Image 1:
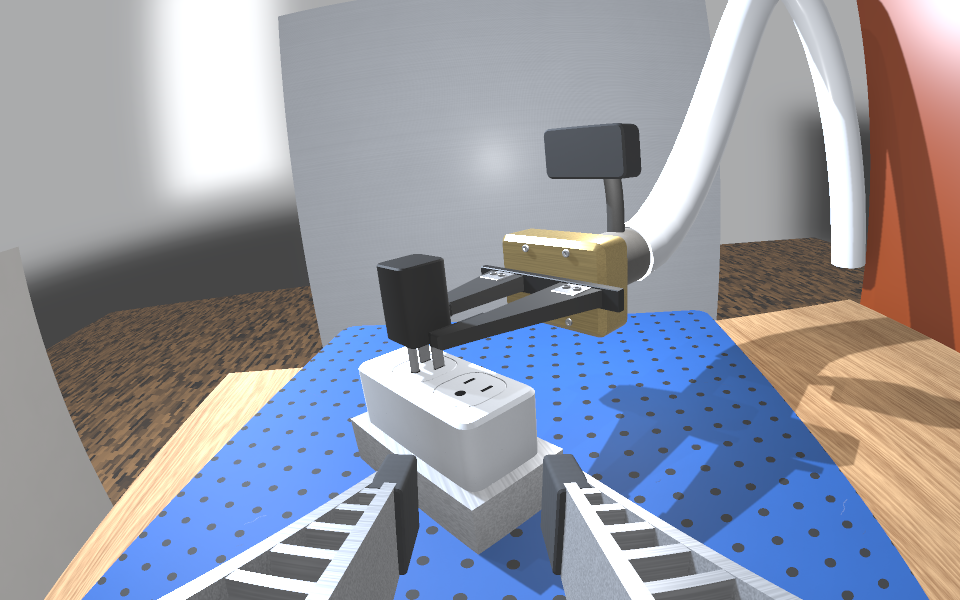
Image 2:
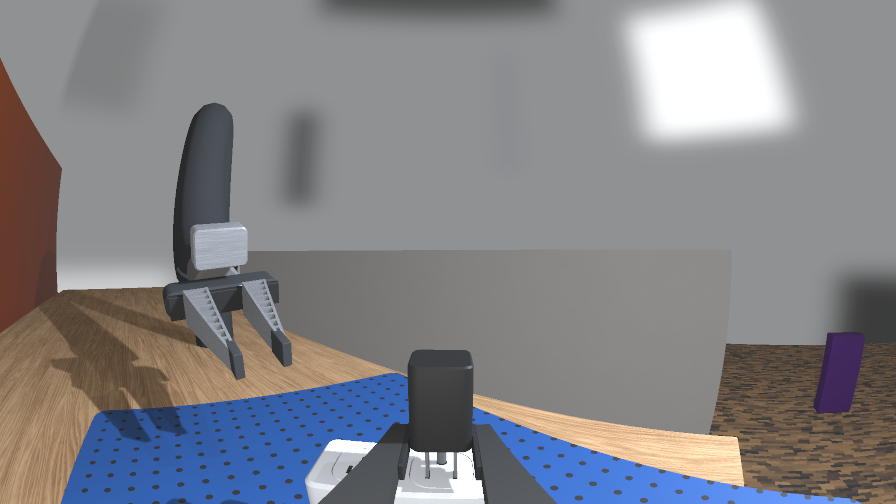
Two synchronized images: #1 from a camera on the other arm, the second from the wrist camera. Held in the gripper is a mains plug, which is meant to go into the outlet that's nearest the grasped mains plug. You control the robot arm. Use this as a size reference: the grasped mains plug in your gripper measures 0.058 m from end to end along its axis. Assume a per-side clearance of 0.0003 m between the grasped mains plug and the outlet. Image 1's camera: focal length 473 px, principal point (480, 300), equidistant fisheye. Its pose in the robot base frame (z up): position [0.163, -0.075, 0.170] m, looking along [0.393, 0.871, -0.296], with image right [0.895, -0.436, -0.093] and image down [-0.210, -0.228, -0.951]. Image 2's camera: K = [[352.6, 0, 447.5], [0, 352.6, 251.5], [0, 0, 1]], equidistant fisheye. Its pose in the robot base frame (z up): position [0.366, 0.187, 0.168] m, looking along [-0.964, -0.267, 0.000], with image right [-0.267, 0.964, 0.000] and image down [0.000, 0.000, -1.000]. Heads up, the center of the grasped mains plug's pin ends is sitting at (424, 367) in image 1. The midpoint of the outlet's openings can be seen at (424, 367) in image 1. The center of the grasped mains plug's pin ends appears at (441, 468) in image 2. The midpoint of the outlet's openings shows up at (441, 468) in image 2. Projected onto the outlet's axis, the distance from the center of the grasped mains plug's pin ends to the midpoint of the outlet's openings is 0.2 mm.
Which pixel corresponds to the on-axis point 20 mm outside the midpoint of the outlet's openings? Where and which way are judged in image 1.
(419, 332)

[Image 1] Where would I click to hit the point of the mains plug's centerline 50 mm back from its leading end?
(411, 275)

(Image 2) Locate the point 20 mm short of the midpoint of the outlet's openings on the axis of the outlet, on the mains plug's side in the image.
(441, 434)

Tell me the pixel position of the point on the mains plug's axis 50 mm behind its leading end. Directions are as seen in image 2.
(440, 374)

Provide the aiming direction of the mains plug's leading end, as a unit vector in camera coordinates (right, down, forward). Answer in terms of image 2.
[0.00, 1.00, 0.00]

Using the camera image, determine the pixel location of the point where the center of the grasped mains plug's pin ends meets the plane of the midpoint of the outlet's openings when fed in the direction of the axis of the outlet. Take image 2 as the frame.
(441, 468)

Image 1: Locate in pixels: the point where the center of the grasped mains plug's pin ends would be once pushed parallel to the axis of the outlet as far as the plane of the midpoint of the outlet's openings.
(424, 367)

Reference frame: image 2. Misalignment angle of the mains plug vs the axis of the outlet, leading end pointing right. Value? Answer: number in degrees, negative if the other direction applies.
0
